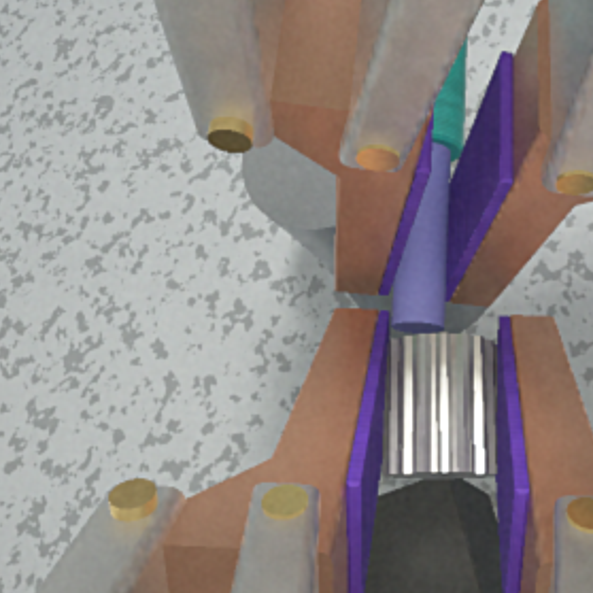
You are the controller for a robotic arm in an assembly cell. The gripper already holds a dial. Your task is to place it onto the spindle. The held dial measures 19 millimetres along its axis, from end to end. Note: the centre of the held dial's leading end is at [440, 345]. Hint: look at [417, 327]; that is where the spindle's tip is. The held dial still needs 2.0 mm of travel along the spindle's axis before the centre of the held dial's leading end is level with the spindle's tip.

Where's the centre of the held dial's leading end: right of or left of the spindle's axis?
right
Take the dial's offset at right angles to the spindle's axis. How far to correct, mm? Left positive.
4 mm
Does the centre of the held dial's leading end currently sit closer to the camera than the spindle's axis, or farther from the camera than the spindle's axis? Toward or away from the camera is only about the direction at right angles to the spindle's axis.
farther
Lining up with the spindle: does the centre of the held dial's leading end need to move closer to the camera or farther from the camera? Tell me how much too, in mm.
3 mm closer
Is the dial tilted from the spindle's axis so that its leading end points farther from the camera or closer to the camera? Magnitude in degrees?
1 degree farther
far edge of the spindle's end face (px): [417, 333]
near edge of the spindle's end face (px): [417, 322]
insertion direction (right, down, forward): [0.04, -0.95, 0.31]
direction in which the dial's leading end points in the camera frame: [0.00, -0.94, 0.33]
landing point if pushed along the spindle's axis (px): [441, 332]
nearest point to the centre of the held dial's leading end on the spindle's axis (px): [417, 340]
